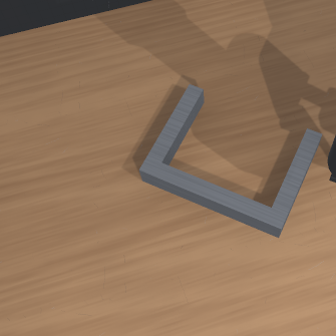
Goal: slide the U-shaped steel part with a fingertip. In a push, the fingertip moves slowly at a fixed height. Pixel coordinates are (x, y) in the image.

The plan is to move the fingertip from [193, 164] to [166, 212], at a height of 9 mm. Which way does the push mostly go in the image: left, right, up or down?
down

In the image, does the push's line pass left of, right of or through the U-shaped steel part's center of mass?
Left of it

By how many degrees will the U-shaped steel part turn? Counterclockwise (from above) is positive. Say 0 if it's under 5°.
17
